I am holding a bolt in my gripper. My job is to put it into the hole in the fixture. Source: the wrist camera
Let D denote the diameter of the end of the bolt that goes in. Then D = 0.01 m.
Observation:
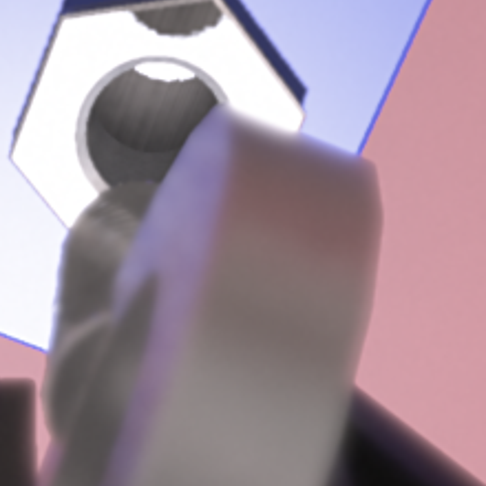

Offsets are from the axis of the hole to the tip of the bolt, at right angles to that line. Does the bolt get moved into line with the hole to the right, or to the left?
right
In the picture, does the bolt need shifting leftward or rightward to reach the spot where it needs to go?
It needs shifting rightward.
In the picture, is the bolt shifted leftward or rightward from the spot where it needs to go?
It's shifted leftward.
